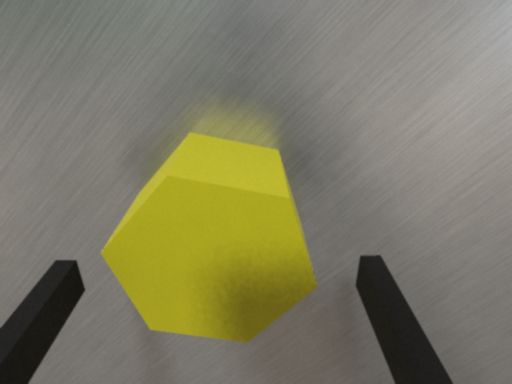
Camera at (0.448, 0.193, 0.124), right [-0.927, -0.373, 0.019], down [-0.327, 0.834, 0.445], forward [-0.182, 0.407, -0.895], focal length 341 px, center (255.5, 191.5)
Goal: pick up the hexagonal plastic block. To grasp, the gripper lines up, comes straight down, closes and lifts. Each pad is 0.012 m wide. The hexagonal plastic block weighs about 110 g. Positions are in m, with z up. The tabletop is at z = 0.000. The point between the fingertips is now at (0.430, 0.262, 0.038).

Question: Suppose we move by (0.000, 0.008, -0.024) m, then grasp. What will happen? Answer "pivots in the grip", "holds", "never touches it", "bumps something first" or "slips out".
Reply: holds

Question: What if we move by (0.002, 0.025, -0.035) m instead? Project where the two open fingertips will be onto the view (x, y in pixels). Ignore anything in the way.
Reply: (104, 262) and (302, 258)

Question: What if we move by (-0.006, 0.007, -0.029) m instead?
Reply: (126, 242) and (341, 239)

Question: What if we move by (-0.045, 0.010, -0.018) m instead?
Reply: (214, 292) and (430, 289)

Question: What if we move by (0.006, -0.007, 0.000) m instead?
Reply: (64, 249) and (351, 245)

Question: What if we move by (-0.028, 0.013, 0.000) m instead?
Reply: (159, 324) and (408, 319)

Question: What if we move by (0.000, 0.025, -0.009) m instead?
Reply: (82, 306) and (317, 301)
